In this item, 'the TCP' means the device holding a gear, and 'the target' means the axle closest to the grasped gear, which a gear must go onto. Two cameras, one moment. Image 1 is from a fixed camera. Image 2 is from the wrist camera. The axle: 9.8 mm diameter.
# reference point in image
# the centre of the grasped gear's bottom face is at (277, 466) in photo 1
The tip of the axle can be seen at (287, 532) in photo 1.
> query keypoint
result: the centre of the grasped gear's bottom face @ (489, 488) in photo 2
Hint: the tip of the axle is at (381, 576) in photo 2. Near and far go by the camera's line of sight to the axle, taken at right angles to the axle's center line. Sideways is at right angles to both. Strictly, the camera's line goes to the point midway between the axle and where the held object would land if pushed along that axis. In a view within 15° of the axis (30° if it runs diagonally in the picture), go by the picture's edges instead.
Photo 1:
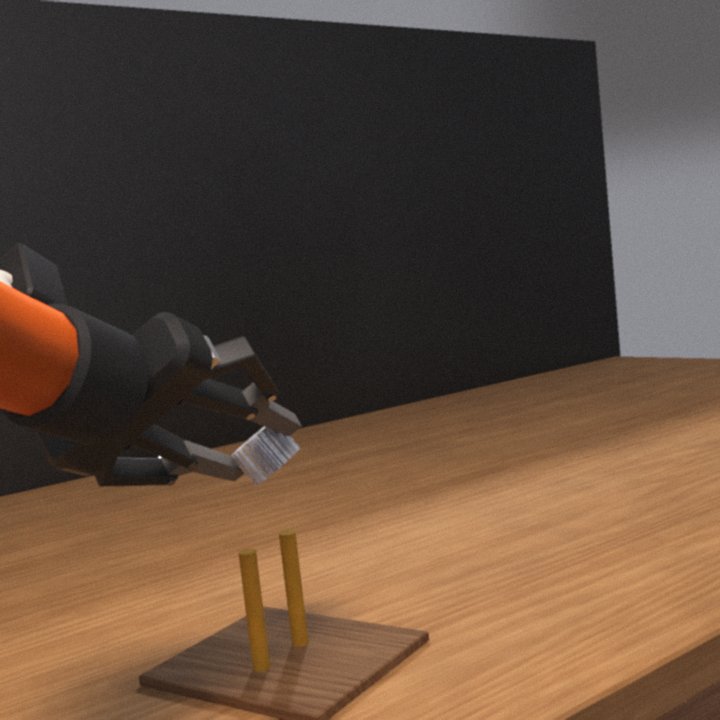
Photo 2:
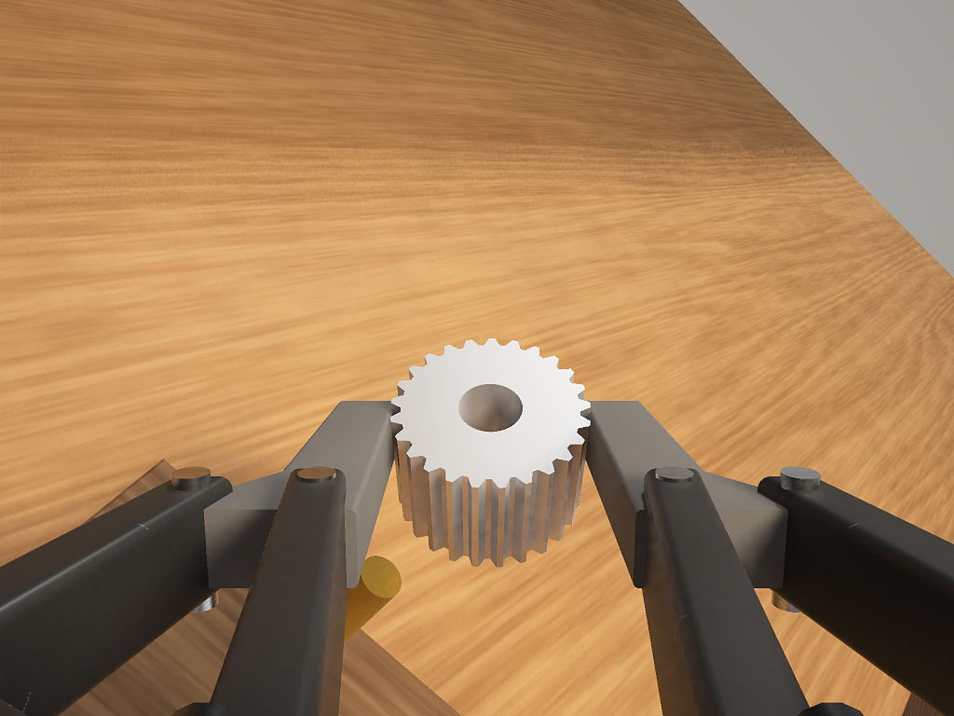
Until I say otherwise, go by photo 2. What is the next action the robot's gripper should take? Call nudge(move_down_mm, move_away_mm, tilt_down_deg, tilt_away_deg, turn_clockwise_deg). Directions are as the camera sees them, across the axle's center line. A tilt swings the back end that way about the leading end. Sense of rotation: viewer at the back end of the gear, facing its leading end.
nudge(-2.2, 3.0, 26, 23, 0)
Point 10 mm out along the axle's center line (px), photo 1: (285, 515)
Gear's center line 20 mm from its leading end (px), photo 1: (255, 440)
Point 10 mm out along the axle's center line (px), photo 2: (405, 552)
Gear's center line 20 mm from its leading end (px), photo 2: (490, 415)
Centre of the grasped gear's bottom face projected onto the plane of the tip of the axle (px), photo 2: (380, 592)
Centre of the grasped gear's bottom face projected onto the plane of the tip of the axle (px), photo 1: (285, 534)
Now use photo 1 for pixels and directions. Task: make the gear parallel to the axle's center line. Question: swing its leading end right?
No
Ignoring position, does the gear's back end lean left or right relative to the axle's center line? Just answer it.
Left
